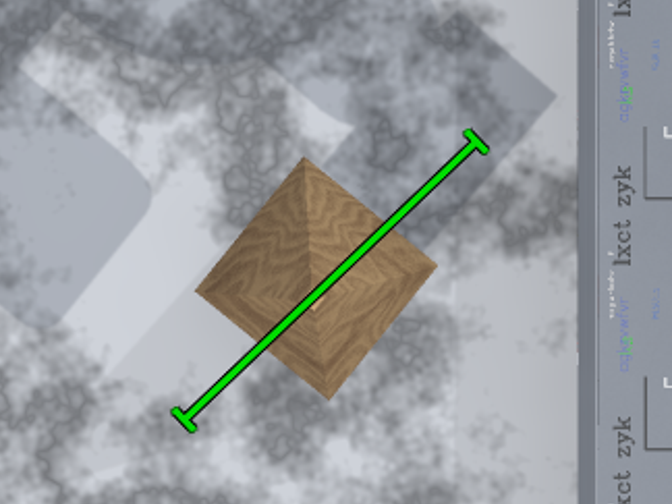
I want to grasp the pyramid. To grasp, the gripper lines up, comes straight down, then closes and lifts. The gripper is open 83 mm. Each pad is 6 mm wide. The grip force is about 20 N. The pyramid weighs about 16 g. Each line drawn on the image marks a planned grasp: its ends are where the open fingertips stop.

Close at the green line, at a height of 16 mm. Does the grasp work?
Yes.
